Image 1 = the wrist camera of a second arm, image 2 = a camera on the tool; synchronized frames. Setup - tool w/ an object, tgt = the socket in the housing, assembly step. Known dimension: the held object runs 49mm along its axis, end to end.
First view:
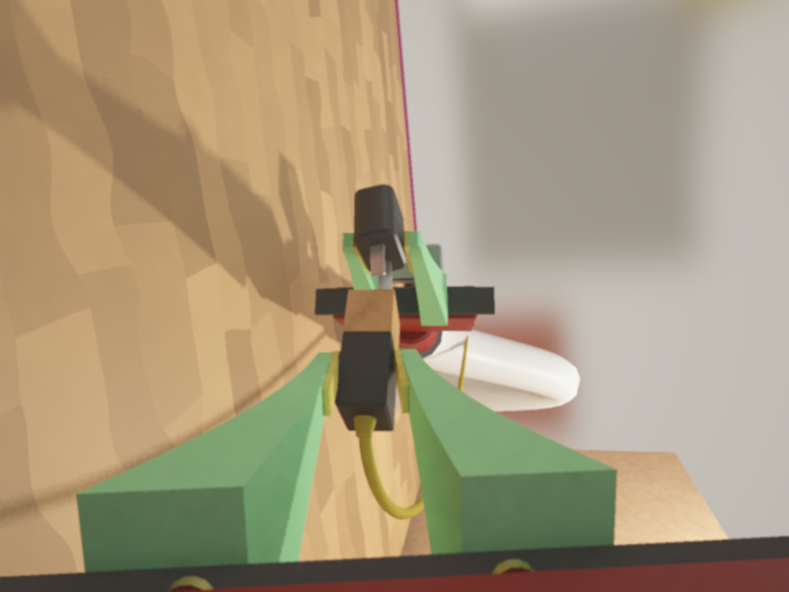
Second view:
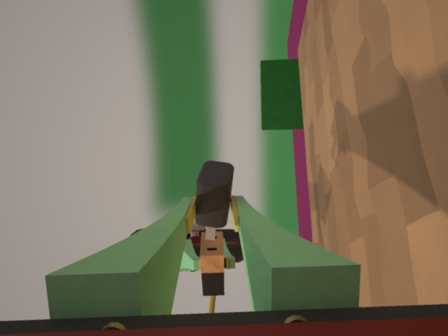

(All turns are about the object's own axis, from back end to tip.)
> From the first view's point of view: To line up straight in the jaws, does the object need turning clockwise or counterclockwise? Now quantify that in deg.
9° clockwise

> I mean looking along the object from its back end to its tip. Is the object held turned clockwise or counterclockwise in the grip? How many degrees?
9° clockwise

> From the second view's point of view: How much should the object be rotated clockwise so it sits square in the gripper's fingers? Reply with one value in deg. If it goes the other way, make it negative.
-9

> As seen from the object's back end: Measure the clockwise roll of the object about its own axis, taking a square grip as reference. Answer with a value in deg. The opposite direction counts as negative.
9
